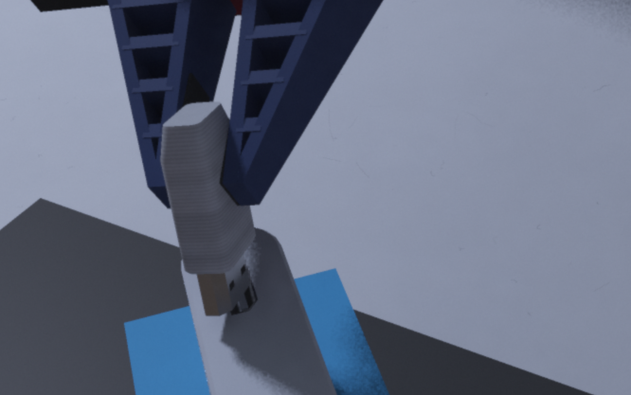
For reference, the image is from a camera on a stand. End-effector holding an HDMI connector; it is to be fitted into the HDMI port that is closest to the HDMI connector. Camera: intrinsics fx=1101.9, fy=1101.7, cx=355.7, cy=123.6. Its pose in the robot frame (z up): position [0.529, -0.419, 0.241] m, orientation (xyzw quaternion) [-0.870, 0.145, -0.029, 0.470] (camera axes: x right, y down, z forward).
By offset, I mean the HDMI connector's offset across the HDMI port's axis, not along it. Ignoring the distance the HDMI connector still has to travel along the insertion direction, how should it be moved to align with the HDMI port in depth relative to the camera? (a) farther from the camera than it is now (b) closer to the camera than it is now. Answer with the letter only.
a

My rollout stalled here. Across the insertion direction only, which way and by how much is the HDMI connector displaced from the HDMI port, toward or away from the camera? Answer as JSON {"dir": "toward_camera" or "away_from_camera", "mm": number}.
{"dir": "toward_camera", "mm": 5.1}

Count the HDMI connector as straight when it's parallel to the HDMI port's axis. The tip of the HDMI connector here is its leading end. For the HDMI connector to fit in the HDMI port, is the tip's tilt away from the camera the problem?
No

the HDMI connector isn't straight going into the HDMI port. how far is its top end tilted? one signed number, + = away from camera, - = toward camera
+16°

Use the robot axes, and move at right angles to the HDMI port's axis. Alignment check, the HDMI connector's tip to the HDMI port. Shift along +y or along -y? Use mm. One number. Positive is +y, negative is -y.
5.0

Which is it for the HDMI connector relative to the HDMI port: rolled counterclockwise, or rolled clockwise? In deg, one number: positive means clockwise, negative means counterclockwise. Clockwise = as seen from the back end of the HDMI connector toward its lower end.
29

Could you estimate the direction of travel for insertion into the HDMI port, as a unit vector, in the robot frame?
[0.00, 0.00, -1.00]
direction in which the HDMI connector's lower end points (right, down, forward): [0.15, 0.94, 0.32]
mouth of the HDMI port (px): [238, 286]
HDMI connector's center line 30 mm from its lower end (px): [199, 148]

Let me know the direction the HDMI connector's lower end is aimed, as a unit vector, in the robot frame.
[-0.01, -0.27, -0.96]
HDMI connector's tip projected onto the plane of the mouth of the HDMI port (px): [232, 306]
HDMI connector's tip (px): [230, 298]

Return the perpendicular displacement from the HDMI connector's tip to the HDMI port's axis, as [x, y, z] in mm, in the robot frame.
[2.2, 5.0, 0.0]

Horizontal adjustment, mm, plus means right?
1.9 mm

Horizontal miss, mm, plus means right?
-1.9 mm
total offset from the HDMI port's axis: 5.5 mm
